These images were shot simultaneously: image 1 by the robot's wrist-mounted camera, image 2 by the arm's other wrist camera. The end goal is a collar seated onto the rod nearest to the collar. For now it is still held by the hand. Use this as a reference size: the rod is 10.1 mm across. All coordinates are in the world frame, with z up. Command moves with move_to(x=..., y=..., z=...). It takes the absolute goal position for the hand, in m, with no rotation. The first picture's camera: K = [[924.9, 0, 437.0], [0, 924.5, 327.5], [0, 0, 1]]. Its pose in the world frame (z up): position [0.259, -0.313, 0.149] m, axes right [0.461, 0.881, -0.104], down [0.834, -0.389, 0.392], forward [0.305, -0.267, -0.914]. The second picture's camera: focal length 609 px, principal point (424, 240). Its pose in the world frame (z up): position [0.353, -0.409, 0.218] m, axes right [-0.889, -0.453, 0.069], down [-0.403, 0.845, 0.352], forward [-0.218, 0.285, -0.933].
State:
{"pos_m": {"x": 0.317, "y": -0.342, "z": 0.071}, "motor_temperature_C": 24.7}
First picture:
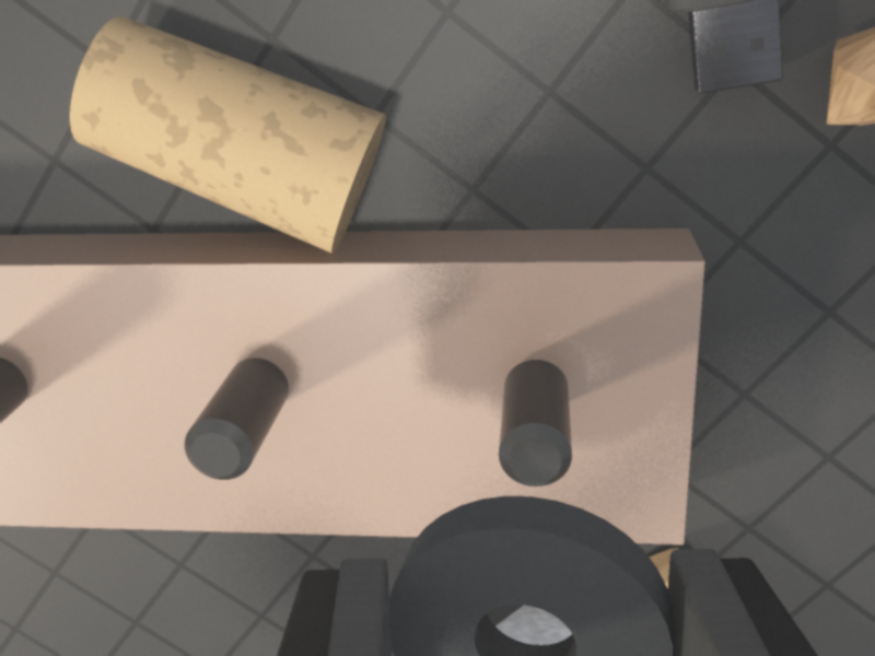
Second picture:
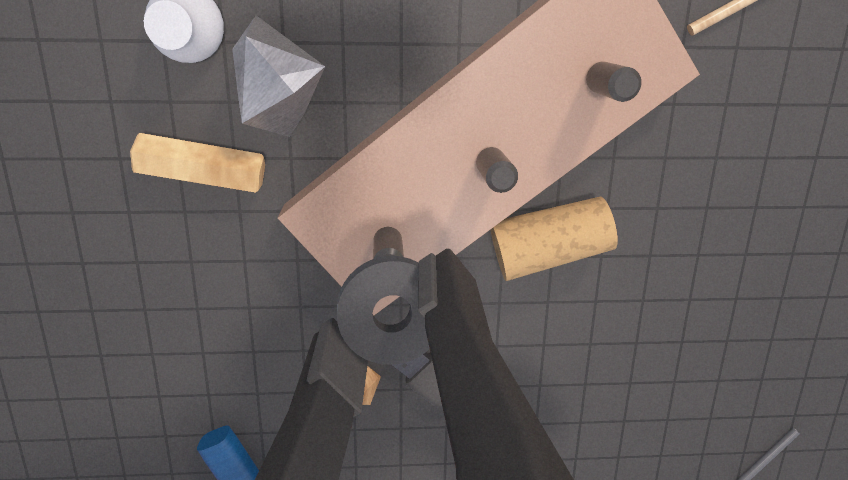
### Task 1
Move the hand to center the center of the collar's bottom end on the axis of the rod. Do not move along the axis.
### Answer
move_to(x=0.317, y=-0.342, z=0.071)
